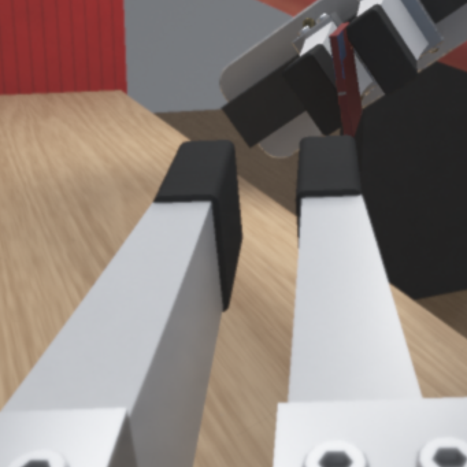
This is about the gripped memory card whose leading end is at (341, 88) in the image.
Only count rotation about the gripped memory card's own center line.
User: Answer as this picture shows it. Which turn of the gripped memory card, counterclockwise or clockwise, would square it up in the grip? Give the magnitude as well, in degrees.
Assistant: counterclockwise, 26°
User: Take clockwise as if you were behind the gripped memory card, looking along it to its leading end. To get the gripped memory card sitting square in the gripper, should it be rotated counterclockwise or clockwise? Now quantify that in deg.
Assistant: clockwise, 26°
